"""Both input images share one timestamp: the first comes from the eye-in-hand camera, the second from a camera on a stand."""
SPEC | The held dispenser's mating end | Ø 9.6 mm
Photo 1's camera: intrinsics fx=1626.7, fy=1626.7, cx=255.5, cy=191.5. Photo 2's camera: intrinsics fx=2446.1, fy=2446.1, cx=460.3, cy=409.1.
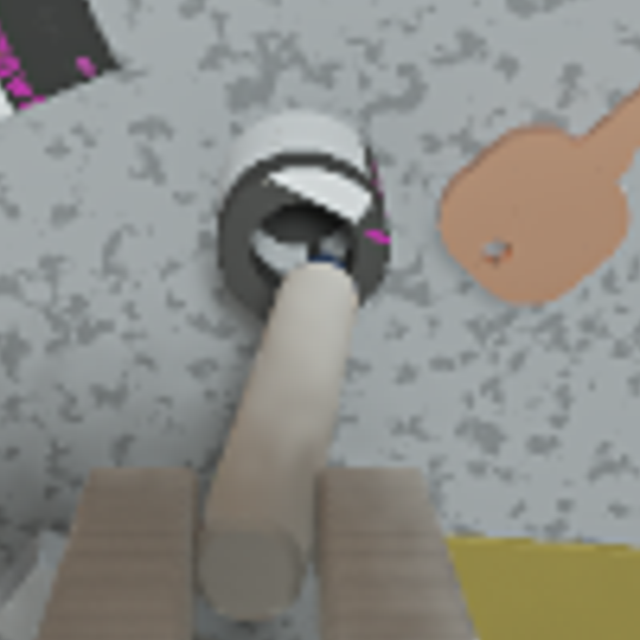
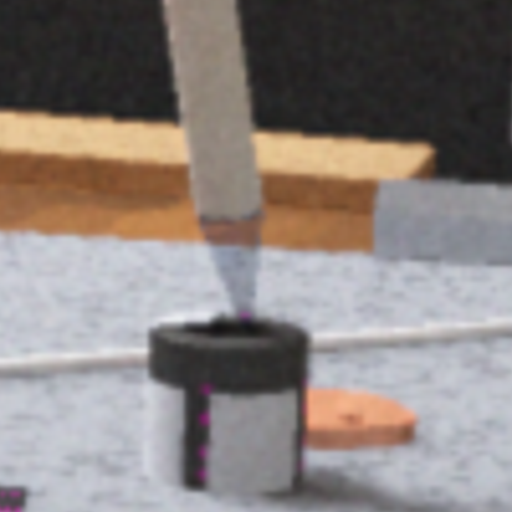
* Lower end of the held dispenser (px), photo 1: (328, 258)
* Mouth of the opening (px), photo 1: (303, 251)
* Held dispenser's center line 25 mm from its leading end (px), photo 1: (312, 320)
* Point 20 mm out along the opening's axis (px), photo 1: (307, 322)
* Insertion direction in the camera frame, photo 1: [0.00, -0.40, 0.92]
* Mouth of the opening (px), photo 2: (230, 328)
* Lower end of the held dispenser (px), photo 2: (245, 323)
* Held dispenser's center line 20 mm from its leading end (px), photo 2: (226, 189)
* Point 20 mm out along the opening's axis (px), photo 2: (237, 191)
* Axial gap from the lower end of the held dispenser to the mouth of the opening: 0.3 mm
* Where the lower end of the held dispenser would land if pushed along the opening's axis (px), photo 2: (245, 325)
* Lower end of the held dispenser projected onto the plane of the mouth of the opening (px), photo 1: (328, 257)
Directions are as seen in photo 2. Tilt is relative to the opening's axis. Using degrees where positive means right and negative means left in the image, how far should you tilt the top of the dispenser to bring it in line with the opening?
10.6°
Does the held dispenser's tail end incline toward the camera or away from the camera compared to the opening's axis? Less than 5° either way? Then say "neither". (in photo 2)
neither
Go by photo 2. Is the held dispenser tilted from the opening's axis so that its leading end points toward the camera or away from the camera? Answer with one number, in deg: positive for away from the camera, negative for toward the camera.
3.1
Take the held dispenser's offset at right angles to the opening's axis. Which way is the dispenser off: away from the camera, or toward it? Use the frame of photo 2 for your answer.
away
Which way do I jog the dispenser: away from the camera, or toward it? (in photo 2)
toward
